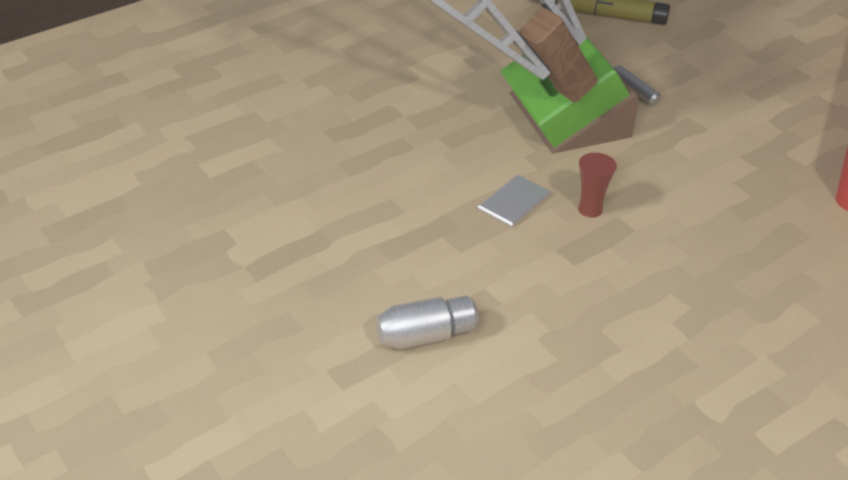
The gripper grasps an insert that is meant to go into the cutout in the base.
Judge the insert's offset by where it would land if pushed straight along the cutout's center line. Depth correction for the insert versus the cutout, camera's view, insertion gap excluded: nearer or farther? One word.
farther

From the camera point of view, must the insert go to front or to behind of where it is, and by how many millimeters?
To behind, 15.3 mm

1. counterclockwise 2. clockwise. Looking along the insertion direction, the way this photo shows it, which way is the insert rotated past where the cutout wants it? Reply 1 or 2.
1

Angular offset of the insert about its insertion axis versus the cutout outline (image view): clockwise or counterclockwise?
counterclockwise

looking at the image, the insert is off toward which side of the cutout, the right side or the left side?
the right side

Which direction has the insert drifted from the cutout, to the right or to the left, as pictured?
It has drifted to the right.
